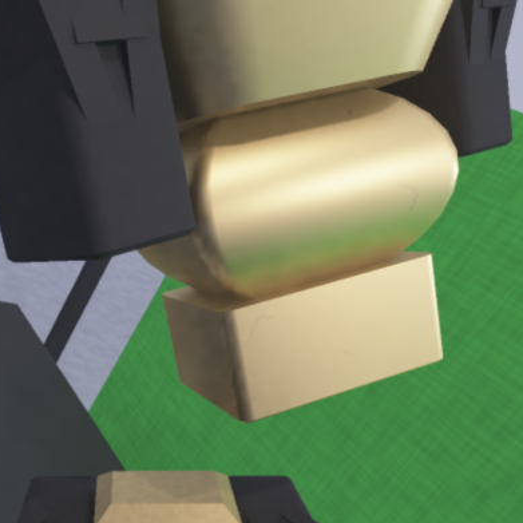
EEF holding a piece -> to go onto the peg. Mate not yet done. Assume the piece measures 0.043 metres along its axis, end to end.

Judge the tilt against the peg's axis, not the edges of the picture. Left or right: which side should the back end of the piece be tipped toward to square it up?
Right

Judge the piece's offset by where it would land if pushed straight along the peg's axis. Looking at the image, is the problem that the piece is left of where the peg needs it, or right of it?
It's right of it.

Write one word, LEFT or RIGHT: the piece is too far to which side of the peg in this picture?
RIGHT

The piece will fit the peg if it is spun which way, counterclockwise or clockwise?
clockwise

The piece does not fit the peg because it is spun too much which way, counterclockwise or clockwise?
counterclockwise

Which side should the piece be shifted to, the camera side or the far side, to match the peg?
The camera side, 4.9 mm.

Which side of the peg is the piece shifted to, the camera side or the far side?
The far side, 4.9 mm.

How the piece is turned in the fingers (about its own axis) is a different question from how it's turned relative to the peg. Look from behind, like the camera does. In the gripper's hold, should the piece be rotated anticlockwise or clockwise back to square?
It should be rotated anticlockwise by 15 degrees.

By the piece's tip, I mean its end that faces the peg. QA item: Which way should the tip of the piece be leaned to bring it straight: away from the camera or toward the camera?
The tip should be leaned 4° away from the camera.

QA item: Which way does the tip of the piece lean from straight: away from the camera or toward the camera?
The tip leans 4° toward the camera.
